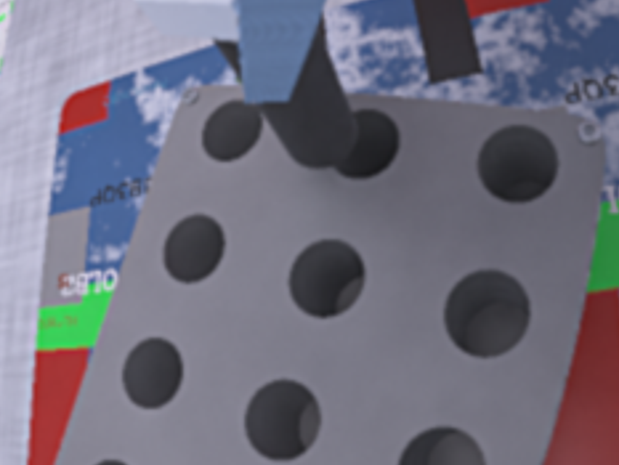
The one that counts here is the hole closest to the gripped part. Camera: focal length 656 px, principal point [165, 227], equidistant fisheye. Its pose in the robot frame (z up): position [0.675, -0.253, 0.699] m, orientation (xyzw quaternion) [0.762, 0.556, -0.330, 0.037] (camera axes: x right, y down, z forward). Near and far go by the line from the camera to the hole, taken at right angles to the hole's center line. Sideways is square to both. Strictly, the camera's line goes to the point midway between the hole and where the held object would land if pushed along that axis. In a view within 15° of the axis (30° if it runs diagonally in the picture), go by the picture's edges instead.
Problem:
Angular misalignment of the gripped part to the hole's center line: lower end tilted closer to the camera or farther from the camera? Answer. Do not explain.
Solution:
Farther
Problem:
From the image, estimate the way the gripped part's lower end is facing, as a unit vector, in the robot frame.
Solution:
[-0.08, -0.13, -0.99]
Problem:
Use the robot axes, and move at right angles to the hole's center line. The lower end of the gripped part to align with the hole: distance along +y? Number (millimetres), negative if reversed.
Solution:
+10.4
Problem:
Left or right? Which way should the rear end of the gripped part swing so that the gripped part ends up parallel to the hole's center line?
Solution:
Left
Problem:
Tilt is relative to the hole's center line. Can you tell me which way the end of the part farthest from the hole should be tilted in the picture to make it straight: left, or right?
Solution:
Left
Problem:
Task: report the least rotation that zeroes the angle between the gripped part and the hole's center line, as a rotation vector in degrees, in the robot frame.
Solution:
[8, -4, 0]
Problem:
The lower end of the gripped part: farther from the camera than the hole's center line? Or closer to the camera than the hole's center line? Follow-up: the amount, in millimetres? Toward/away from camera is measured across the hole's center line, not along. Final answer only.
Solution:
7.6 mm farther
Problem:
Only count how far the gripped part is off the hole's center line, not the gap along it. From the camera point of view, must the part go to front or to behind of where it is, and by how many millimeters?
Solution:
To front, 7.6 mm
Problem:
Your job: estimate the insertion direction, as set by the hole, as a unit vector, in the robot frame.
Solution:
[0.00, 0.00, -1.00]
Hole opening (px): [362, 143]
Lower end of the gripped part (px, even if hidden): [321, 136]
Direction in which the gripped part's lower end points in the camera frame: [0.42, 0.29, 0.86]
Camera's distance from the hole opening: 20.0 cm
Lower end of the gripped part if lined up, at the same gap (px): [357, 136]
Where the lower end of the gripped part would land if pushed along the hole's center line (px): [327, 143]
